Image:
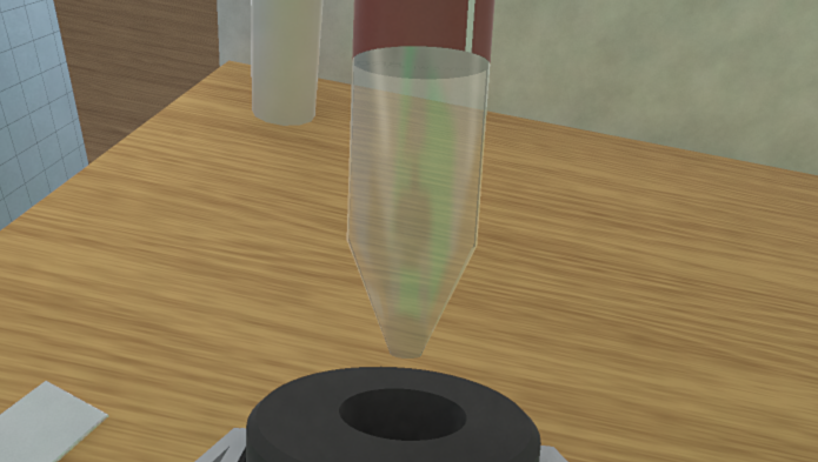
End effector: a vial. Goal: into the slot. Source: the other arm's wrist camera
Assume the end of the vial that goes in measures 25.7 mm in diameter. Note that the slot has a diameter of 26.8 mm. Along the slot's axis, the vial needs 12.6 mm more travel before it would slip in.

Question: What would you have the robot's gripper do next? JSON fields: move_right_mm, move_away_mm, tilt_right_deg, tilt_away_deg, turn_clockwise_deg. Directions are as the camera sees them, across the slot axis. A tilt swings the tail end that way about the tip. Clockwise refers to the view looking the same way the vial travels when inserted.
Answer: {"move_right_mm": 0.0, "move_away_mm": 0.1, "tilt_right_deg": 0, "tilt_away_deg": 0, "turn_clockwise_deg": 0}
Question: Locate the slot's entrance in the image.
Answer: (402, 411)
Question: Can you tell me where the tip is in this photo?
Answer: (405, 353)
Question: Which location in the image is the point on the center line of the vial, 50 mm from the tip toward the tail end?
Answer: (418, 101)
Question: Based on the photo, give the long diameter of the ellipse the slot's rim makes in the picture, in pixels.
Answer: 128 px
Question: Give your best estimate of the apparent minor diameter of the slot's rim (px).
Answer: 51 px
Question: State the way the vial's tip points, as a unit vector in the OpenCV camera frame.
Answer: [-0.04, 0.99, 0.17]
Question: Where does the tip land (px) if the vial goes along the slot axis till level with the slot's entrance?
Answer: (402, 411)
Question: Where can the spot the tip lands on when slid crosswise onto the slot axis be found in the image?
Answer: (405, 353)
